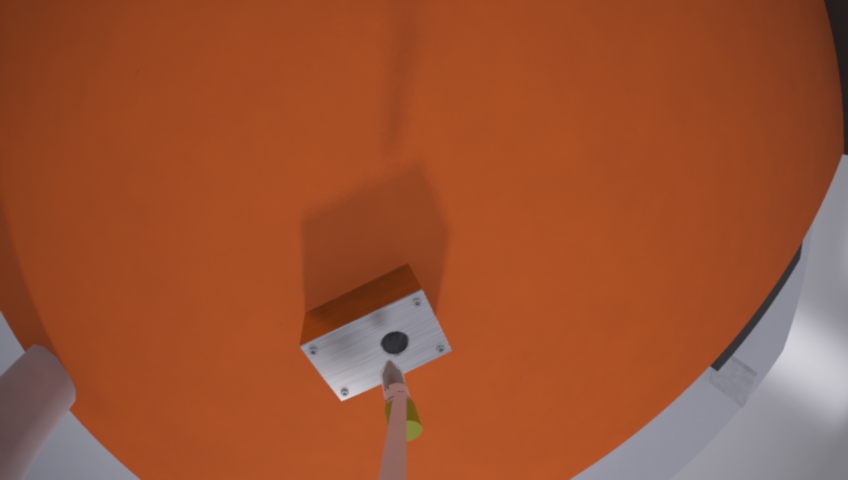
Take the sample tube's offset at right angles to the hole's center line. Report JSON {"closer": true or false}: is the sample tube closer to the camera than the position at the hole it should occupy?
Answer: {"closer": true}
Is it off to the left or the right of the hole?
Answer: left
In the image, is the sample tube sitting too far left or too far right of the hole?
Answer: Left
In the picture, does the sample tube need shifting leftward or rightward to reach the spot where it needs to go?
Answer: It needs shifting rightward.
